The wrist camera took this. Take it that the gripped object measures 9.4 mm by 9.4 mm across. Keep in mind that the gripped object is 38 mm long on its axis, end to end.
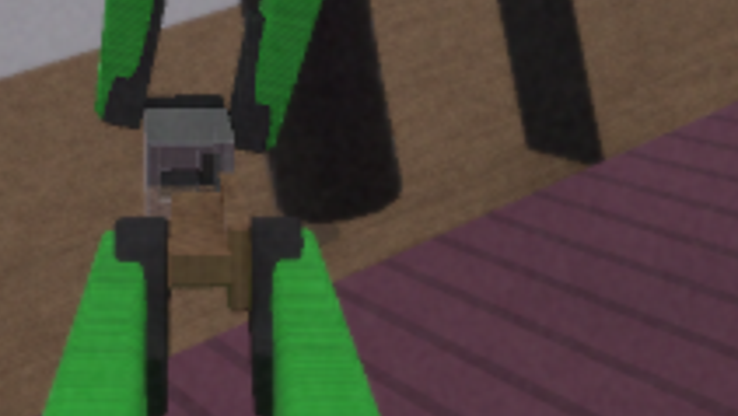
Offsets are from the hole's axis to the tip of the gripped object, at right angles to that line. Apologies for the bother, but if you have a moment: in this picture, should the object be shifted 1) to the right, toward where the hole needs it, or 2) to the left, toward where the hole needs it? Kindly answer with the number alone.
2
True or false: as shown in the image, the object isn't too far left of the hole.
True
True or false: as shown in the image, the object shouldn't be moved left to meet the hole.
False
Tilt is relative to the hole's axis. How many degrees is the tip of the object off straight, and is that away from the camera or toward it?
14°, away from the camera
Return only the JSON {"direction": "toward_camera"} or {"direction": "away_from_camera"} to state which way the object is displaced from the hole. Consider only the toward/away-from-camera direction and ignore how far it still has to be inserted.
{"direction": "toward_camera"}
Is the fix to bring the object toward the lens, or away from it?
Away from the lens, 8.3 mm.
